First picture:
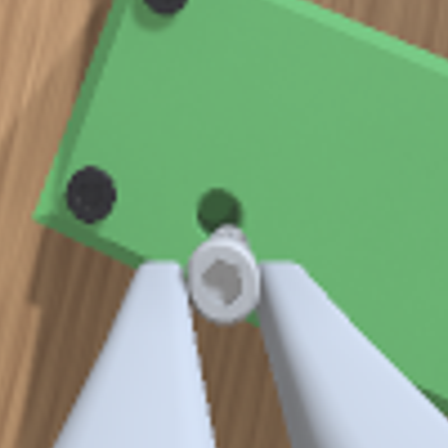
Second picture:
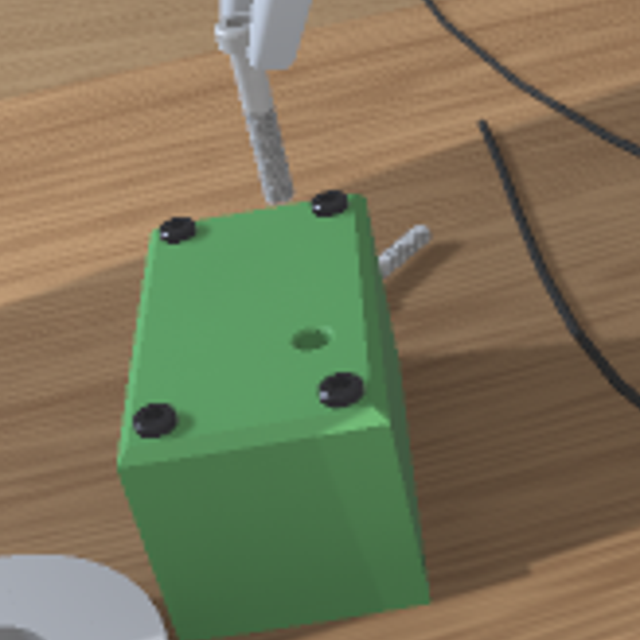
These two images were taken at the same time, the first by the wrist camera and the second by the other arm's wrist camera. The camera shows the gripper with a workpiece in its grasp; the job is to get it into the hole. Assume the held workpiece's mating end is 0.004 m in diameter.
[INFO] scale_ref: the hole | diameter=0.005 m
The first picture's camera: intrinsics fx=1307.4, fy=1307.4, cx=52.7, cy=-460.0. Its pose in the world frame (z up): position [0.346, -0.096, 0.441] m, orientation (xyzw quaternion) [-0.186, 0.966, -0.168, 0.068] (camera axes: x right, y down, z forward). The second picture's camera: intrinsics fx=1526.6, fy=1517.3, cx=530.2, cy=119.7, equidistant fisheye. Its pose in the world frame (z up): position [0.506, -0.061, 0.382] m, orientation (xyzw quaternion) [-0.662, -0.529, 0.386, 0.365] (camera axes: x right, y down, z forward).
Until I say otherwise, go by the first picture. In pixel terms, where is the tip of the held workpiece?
(230, 247)
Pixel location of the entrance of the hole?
(218, 216)
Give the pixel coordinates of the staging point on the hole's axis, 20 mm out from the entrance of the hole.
(228, 242)
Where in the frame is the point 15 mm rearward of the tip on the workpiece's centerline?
(225, 266)
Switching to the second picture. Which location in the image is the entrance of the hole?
(312, 337)
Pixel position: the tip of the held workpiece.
(280, 196)
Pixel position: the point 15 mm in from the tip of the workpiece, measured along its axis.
(256, 96)
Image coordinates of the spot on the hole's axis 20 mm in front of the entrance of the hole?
(282, 211)
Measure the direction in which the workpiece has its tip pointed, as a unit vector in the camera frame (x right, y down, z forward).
[0.11, 0.85, 0.51]
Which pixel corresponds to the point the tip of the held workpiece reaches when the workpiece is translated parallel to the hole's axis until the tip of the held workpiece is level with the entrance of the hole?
(313, 337)
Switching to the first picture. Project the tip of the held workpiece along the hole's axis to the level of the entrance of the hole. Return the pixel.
(218, 217)
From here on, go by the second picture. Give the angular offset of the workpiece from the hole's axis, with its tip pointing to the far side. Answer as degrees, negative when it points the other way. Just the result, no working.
+5
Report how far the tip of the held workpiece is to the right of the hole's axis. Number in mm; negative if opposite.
+0.1
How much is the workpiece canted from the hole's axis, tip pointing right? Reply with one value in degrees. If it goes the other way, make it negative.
+1
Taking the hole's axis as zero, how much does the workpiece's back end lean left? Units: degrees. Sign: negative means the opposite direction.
+1
